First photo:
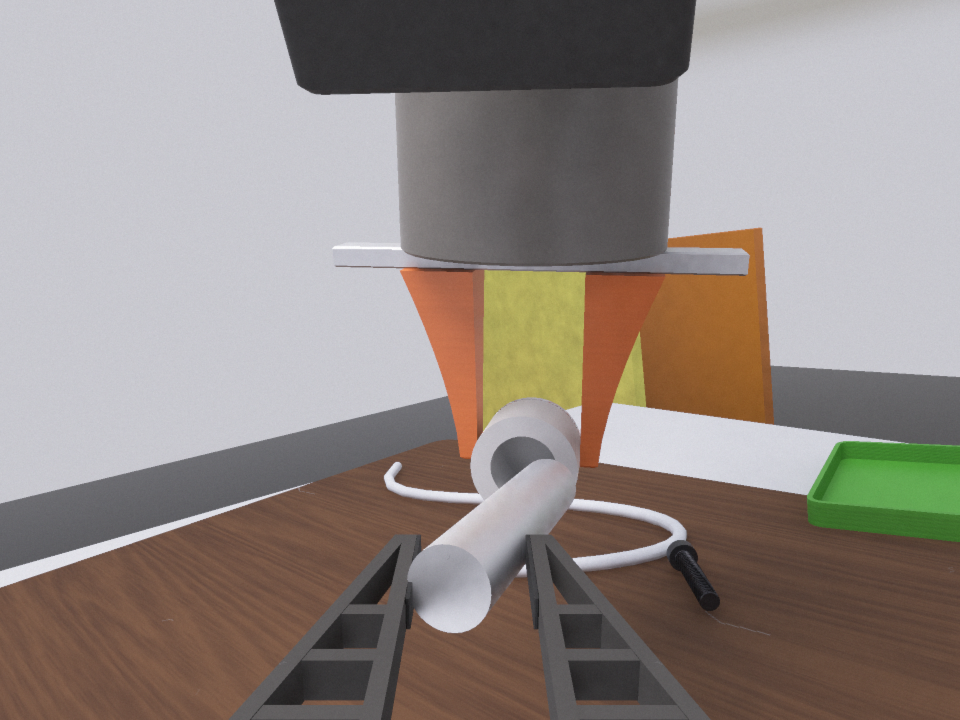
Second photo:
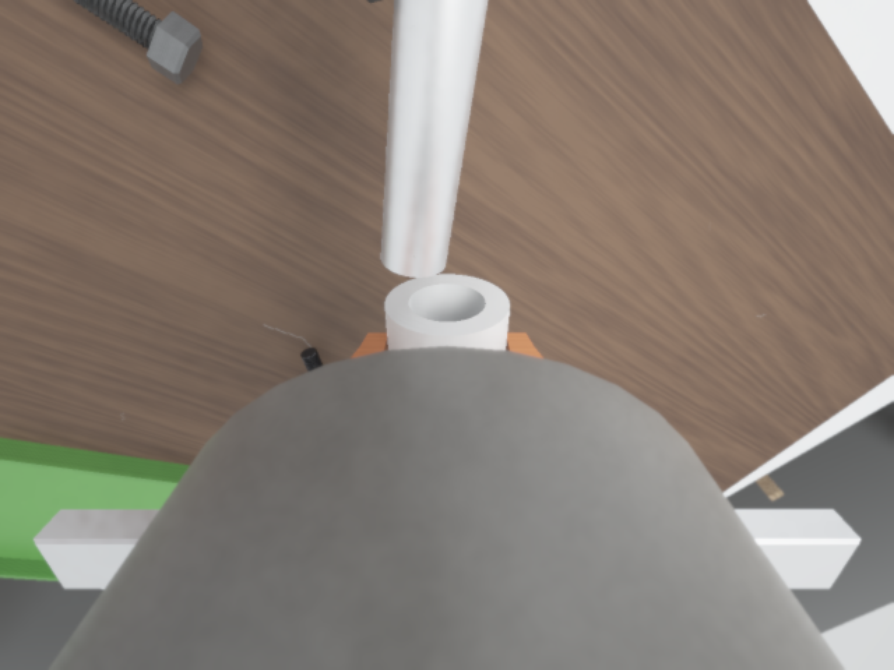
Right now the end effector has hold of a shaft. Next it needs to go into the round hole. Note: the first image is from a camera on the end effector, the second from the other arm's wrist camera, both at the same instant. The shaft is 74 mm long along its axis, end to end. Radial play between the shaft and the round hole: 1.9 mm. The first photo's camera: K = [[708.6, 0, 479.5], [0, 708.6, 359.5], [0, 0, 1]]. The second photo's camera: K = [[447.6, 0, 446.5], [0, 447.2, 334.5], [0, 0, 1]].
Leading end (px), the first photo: [547, 487]
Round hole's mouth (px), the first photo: [523, 468]
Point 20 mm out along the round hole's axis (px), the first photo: [513, 494]
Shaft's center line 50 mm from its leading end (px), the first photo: [491, 544]
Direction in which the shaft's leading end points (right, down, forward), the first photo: [0.32, -0.07, 0.95]
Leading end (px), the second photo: [413, 259]
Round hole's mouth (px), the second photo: [447, 301]
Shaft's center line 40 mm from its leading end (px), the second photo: [434, 67]
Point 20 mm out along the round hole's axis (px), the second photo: [447, 223]
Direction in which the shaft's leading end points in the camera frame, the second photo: [-0.14, 0.76, 0.63]
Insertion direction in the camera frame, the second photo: [0.00, 0.83, 0.55]
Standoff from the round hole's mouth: 11.0 mm
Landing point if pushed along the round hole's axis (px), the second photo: [415, 299]
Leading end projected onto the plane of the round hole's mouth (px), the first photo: [551, 473]
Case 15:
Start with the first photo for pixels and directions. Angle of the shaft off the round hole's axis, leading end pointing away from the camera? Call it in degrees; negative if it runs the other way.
4
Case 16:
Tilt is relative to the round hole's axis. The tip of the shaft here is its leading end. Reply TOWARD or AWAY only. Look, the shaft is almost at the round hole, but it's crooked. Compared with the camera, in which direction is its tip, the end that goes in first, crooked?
AWAY
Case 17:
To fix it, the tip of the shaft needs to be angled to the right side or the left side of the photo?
It needs to be angled to the left side.
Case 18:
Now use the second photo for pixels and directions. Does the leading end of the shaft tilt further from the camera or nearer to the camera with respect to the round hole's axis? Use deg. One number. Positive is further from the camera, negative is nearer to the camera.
6
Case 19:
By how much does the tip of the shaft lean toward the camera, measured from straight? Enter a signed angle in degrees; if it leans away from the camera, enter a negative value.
-6°
